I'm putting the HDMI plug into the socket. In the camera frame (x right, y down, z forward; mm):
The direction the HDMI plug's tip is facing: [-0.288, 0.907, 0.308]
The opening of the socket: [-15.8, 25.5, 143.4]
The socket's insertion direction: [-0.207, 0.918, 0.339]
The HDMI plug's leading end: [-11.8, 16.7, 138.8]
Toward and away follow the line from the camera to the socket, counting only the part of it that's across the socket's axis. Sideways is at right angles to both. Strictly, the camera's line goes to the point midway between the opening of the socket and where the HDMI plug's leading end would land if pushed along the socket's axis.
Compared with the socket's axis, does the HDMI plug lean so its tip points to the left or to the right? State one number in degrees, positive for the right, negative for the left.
-5
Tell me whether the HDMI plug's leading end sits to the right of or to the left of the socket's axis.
right
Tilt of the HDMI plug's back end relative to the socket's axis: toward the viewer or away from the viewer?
away
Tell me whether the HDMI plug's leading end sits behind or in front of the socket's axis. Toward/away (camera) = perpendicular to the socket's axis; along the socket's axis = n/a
in front
